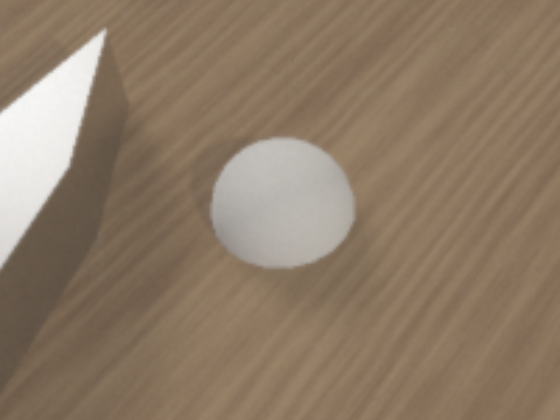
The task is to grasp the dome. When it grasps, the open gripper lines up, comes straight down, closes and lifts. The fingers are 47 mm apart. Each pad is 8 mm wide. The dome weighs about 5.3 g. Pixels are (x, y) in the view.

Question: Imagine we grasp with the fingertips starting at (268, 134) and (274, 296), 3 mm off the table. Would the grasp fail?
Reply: No.
